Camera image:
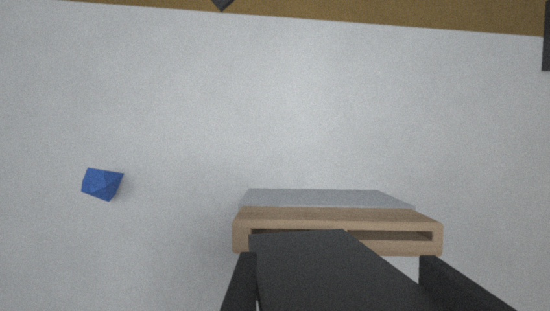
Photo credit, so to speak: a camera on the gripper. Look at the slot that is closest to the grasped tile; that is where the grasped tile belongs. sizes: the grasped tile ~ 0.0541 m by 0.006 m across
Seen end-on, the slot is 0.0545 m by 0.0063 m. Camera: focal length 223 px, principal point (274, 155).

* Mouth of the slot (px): (293, 234)
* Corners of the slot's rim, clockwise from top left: (251, 228), (335, 230), (335, 239), (251, 238)
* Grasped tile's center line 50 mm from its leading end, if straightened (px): (310, 296)
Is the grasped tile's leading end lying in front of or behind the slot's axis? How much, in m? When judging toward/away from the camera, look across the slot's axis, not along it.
In front, 0.0064 m
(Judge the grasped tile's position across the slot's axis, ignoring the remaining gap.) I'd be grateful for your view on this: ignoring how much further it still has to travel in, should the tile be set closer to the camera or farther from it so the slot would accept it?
farther
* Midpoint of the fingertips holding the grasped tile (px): (336, 286)
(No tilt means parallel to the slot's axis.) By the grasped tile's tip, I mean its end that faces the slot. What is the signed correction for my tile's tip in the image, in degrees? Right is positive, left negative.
11°
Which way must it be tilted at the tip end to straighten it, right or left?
right
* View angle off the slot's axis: 22°
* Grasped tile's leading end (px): (297, 236)
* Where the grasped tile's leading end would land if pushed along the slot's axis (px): (294, 224)
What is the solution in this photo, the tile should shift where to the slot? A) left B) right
A
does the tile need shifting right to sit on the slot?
no
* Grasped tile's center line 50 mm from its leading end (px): (339, 294)
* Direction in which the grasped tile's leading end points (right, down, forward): [-0.19, -0.03, 0.98]
